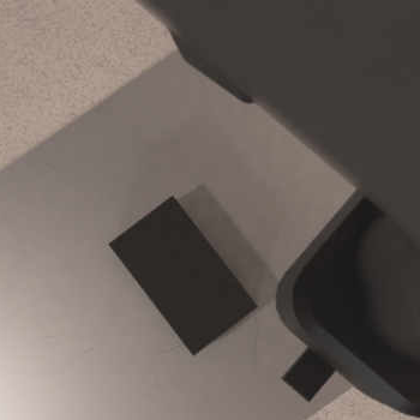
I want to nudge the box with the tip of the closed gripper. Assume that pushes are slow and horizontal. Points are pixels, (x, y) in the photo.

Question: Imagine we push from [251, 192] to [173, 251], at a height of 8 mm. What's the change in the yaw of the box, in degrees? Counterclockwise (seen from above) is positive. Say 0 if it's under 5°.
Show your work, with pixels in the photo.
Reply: In the photo, it goes mostly left.
The center of mass is at [182, 276].
The push's line passes above the center of mass.
Pushing left, above the center of mass, turns it counterclockwise.
Answer: 27
